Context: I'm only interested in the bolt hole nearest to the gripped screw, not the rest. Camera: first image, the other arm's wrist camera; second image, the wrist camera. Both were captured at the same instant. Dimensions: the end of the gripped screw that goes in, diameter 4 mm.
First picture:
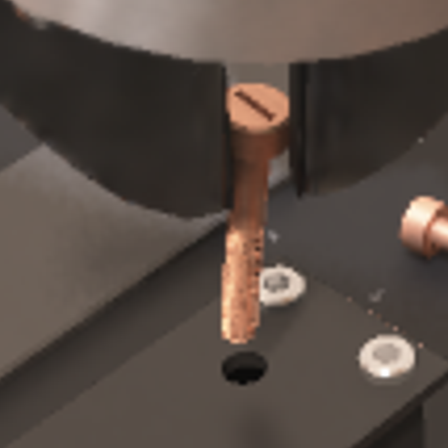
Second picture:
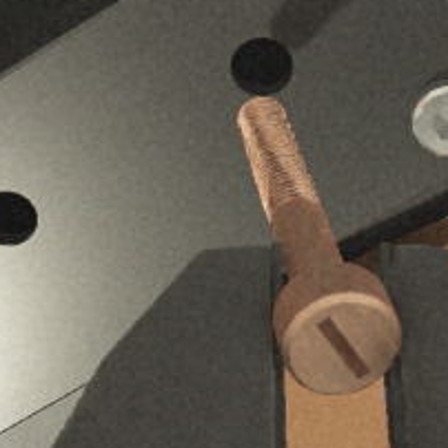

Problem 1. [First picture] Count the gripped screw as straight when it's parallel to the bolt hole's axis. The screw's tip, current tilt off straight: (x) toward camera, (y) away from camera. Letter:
y
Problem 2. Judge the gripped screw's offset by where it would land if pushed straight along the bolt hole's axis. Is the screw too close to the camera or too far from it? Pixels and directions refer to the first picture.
Too close
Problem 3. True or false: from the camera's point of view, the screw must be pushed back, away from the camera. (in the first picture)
True
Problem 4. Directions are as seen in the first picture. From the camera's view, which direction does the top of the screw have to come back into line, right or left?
Left
